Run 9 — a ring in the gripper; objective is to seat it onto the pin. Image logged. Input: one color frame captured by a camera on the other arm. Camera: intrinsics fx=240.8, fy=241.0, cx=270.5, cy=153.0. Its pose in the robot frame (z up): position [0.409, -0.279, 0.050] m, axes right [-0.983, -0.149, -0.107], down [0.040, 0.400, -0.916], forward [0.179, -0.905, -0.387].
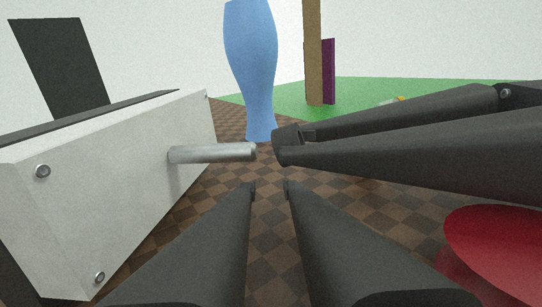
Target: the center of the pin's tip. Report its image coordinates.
(256, 151)

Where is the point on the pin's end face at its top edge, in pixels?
(256, 145)

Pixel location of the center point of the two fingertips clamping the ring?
(283, 144)

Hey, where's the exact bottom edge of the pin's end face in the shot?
(257, 158)

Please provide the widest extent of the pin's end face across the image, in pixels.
13

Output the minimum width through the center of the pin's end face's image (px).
3

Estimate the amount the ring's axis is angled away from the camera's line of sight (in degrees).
75

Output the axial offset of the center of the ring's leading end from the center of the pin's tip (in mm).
11.6

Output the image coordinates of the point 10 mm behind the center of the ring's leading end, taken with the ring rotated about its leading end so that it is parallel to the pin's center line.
(297, 147)

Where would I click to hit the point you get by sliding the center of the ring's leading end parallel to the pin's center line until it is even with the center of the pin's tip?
(257, 149)

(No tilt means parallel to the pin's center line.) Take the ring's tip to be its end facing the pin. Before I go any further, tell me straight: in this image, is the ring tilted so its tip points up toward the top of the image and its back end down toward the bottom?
No

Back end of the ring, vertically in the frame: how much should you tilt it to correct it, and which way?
14°, down

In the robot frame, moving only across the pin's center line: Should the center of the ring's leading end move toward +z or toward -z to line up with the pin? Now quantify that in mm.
0.5 mm -z

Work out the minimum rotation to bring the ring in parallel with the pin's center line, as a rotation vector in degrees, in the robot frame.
[0, -15, 1]

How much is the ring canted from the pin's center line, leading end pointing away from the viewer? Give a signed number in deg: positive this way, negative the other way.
+6

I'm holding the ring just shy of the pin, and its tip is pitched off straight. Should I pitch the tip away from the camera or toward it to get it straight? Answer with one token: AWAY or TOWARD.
TOWARD

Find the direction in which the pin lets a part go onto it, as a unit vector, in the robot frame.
[1.00, 0.00, 0.00]

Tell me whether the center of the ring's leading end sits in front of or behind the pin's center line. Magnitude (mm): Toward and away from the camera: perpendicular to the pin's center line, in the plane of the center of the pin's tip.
Hard to tell from this view: somewhere between 4.0 mm in front and 6.0 mm behind. I'd look again from closer, or from another side.
